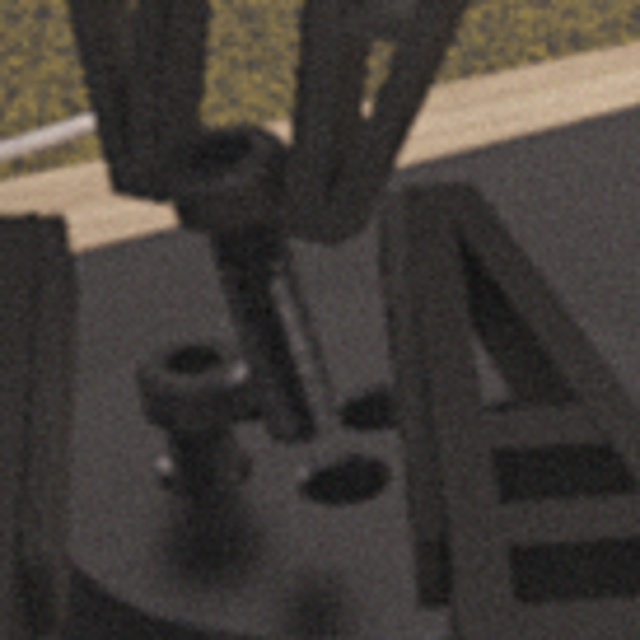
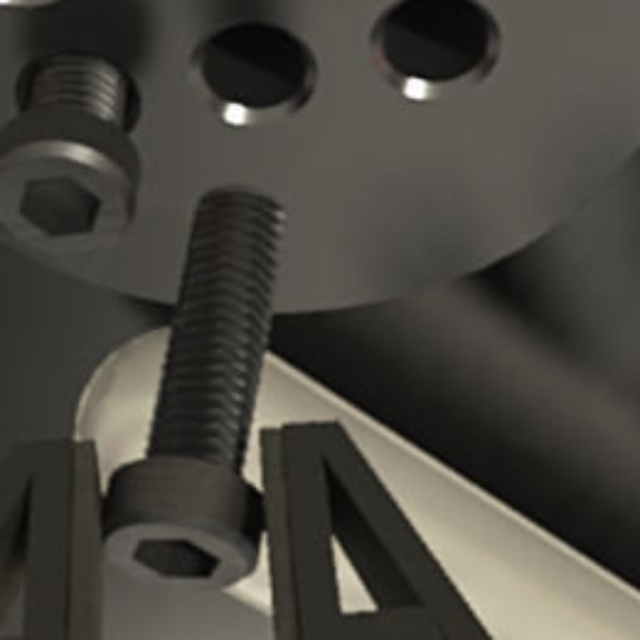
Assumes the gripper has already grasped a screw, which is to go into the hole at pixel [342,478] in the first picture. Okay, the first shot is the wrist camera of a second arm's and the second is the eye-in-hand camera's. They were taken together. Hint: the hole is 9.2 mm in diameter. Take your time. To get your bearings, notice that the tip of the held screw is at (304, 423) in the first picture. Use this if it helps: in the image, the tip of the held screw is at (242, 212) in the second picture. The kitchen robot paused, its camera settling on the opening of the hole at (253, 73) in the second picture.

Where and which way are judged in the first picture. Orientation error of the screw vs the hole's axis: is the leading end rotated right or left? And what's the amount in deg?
10° right
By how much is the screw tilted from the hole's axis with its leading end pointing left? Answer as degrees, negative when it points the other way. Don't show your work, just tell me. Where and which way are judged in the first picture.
-10
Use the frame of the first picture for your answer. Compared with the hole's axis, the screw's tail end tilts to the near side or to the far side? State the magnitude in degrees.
6° to the near side
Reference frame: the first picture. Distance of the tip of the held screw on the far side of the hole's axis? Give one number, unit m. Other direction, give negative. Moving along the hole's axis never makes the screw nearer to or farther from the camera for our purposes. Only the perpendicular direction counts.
-0.005
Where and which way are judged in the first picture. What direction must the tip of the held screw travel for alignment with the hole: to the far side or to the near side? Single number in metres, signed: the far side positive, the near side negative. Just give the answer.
0.005
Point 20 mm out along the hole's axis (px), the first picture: (329, 312)
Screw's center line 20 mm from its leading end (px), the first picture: (254, 263)
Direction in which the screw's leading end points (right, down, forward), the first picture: [0.22, 0.83, 0.51]
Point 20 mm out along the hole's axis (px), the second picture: (240, 236)
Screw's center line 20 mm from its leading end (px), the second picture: (203, 414)
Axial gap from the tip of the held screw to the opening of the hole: 0.010 m
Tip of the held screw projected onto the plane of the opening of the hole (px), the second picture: (248, 133)
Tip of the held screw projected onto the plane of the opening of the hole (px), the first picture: (311, 508)
